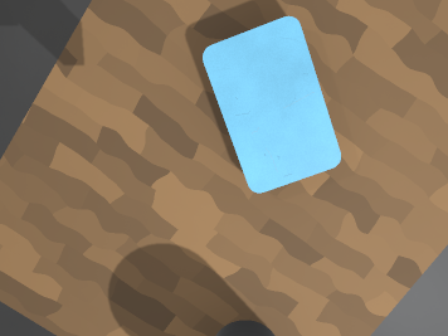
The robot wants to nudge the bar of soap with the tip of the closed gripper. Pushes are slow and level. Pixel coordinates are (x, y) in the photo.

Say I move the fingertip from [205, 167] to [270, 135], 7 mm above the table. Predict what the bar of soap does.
It slides, and turns counterclockwise by about 15° (seen from above).
